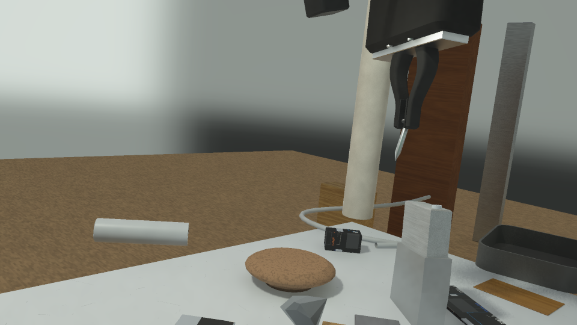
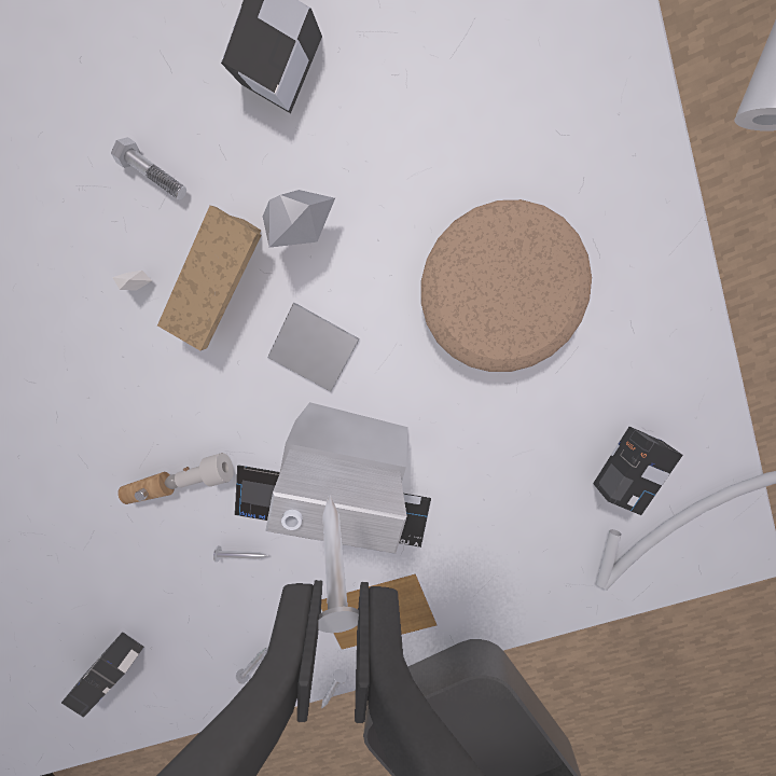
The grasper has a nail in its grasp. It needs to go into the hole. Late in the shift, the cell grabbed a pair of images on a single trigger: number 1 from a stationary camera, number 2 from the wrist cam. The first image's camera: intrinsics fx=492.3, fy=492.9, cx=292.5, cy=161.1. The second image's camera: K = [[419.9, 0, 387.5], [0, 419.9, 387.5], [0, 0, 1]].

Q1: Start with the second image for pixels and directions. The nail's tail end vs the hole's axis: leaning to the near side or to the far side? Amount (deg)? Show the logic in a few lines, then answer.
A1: Tip at [329, 495]
30 mm back along its center line: [337, 599]
If it were straight, that would be at [318, 569]
The difference has a component of 32.7 px to the far side
At about 3.64 px/mm, that's 32.7 / 3.64 = 9.0 mm
Its tail end leans asin(9.0 / 30) = 17° that way, so its tip points to the near side
=> Far side, 17°

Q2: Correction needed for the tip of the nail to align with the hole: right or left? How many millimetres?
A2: Left, 10.2 mm

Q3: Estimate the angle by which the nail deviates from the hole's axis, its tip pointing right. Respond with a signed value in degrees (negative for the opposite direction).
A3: -12

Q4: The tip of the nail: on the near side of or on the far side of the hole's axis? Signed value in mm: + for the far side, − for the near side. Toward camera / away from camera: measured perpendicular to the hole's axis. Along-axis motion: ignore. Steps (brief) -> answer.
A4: The second image: tip at [329, 495], hole at [291, 521]
The first image: tip at [395, 160], hole at [437, 205]
Let g be the gap along the axis, d the offset away from the second image's camera, and s the offset to the right in the second image
s ≈ 10.2 mm
In the second image it looks -9.2 mm out along the axis: 0.59 g + 0.81 d - 0.04 s = -9.2
In the first image it looks 32.5 mm out along the axis: 1.0 g + 0.04 d + 0.09 s = 32.5
Solving: g = 33.0 mm, d = -34.9 mm
=> -34.9
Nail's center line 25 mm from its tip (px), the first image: [404, 132]
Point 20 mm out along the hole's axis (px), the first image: [439, 180]
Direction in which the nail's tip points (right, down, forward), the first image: [-0.34, 0.92, -0.21]
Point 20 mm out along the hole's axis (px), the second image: [281, 557]
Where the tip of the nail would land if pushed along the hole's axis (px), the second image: [337, 446]
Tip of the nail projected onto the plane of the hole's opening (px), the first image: [391, 200]
